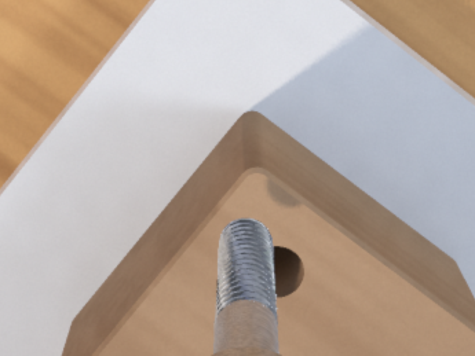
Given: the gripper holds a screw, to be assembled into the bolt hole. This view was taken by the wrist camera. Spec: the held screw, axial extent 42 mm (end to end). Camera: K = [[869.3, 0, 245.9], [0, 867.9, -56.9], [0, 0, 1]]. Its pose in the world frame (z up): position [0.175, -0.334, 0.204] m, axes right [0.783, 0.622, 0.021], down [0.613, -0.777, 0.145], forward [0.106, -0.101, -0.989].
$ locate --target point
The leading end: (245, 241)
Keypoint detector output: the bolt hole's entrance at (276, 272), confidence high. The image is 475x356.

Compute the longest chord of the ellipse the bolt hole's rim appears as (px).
55

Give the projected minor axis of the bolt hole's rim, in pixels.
51

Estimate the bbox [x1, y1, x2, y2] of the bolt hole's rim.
[248, 246, 304, 297]

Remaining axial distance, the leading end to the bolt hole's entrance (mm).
8 mm

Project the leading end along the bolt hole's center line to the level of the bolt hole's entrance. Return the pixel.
(244, 215)

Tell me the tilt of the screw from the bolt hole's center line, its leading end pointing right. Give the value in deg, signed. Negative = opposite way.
+1

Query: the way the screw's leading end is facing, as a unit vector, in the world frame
[-0.01, 0.04, -1.00]

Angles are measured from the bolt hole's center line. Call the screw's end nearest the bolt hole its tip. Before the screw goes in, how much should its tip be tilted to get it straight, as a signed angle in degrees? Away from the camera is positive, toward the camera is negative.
+2°

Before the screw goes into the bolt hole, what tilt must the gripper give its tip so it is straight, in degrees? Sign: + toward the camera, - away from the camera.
-2°

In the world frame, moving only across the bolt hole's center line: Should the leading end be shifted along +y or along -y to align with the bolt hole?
-y

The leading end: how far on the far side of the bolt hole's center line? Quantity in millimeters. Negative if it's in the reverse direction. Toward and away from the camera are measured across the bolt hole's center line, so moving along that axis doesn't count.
-10

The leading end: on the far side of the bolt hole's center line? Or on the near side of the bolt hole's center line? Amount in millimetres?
10 mm to the near side

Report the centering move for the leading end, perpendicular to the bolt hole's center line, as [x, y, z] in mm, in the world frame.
[9.8, -4.3, 0.0]

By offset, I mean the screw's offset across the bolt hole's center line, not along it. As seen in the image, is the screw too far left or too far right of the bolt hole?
Too far left
